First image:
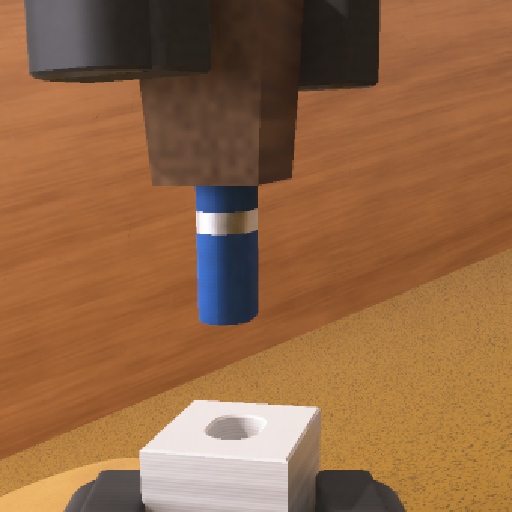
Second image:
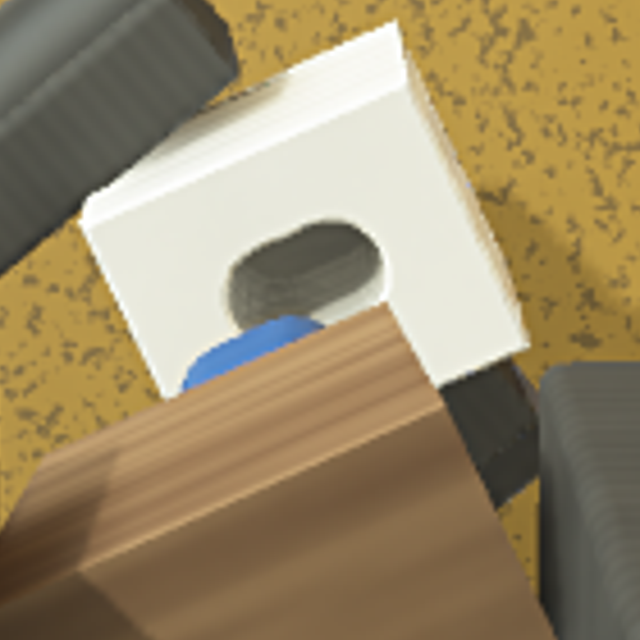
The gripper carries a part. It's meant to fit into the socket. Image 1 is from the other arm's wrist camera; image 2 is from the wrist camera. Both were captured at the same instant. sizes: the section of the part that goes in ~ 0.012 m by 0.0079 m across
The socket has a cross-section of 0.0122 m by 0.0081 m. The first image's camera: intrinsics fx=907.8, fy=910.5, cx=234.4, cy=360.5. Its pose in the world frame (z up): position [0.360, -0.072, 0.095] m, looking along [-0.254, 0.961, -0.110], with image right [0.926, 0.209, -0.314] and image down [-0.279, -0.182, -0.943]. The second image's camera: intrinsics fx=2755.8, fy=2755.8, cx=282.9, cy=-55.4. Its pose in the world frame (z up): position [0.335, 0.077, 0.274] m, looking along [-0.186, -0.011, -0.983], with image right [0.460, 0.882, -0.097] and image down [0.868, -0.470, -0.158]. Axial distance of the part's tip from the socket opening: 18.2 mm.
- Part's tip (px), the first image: (229, 317)
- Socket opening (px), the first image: (235, 426)
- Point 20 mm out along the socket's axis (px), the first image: (233, 302)
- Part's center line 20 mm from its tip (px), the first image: (226, 182)
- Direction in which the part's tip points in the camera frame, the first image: [0.02, 0.97, 0.23]
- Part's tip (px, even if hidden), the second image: (266, 382)
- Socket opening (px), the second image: (306, 287)
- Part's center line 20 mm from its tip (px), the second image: (266, 483)
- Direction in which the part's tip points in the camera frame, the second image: [-0.01, -0.15, 0.99]
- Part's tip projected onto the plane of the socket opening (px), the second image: (267, 306)
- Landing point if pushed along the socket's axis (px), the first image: (231, 432)
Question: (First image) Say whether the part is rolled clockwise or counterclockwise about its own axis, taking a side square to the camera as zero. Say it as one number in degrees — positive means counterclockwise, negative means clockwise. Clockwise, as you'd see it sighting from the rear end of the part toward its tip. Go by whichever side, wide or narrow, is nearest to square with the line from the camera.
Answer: -15
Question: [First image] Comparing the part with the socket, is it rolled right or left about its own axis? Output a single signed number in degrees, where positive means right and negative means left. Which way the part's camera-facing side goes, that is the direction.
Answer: 0
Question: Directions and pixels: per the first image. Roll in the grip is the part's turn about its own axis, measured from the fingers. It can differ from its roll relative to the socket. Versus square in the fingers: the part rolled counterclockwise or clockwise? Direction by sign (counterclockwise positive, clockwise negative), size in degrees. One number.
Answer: 25
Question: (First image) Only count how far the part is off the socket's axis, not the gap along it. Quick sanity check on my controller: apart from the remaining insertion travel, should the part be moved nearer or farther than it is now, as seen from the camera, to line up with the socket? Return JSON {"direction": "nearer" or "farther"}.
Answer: {"direction": "farther"}
